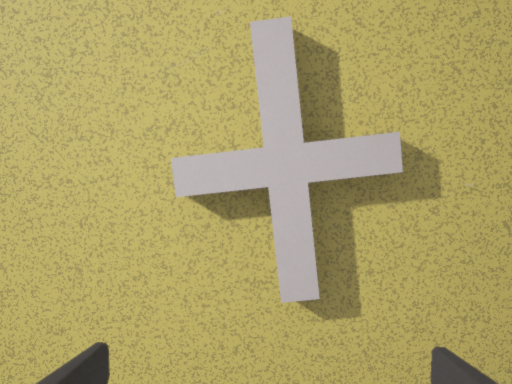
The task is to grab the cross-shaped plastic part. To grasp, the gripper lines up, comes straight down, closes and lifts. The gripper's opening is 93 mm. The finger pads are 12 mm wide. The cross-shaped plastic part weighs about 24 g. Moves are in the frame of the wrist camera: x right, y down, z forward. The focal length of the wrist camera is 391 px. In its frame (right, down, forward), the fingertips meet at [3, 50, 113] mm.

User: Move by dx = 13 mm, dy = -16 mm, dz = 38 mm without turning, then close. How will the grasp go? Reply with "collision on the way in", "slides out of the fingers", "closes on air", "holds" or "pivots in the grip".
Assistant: holds
